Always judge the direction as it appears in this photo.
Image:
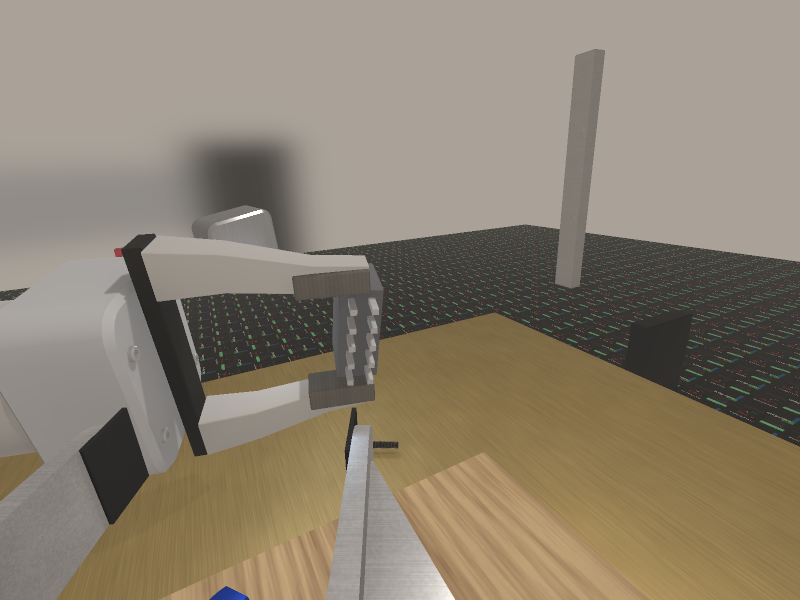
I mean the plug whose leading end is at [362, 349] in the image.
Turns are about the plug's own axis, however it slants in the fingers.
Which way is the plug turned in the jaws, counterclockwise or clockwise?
Clockwise
